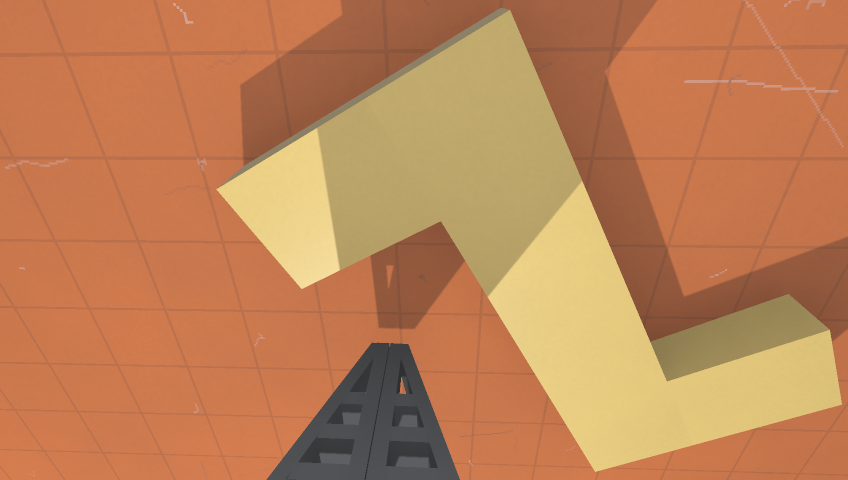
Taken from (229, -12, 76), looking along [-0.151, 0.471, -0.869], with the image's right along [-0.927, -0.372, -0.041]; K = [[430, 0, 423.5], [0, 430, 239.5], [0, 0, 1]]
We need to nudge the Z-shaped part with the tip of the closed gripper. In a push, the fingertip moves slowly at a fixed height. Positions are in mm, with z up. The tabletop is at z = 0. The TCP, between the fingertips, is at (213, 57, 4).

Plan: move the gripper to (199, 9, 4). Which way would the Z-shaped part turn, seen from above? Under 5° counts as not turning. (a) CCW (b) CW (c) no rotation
b
